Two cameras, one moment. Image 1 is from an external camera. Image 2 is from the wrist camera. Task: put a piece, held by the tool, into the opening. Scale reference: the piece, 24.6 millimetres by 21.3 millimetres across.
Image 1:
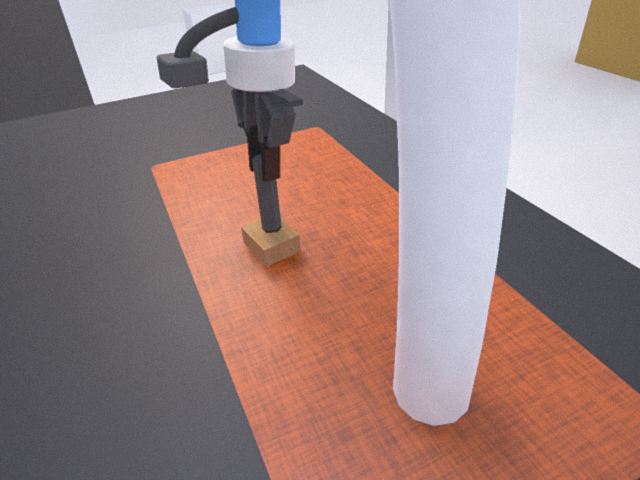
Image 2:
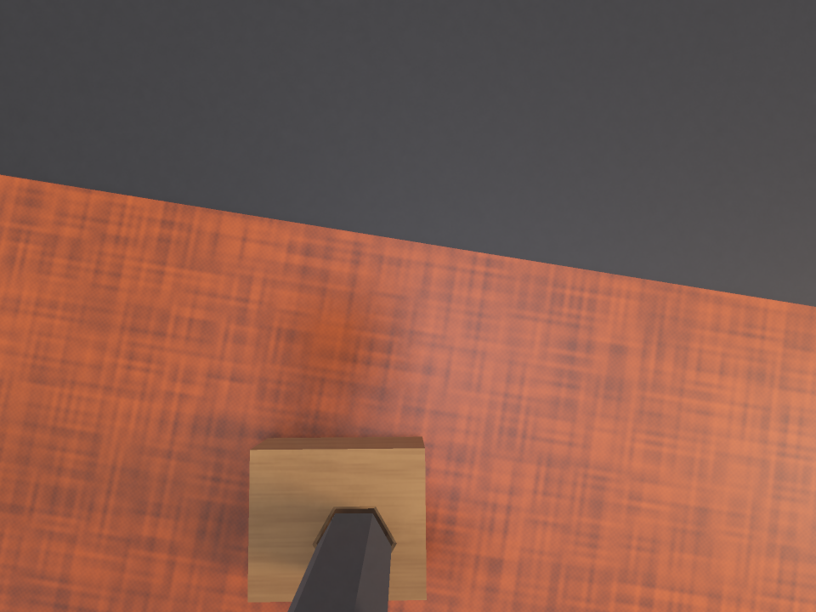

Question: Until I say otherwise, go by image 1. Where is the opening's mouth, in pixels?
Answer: (271, 227)
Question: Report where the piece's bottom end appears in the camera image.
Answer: (271, 225)
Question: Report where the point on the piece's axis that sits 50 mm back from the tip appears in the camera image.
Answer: (267, 190)
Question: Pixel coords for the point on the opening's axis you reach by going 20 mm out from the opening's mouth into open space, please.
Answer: (270, 213)
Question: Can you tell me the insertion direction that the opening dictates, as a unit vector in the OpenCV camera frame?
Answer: [0.05, 0.80, 0.60]
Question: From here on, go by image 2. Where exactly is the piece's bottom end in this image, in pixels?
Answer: (353, 546)
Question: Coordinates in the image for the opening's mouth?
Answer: (354, 543)
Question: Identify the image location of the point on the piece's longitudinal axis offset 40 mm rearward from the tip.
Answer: (339, 603)
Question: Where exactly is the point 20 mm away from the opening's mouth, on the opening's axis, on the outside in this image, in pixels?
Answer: (348, 567)
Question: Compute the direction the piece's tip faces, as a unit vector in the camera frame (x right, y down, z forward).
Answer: [-0.01, 0.08, 1.00]
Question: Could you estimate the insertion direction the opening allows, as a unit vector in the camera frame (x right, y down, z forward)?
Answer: [-0.01, 0.08, 1.00]
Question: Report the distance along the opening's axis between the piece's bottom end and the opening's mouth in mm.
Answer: 3 mm
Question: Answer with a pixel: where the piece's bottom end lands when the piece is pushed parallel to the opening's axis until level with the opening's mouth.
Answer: (354, 543)
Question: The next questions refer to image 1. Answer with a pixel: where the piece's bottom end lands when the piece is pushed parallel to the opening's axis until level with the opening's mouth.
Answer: (271, 227)
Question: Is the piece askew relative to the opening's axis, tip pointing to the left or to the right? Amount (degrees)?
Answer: 0°
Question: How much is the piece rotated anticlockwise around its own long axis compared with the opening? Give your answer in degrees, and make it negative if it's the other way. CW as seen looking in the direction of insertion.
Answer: 0
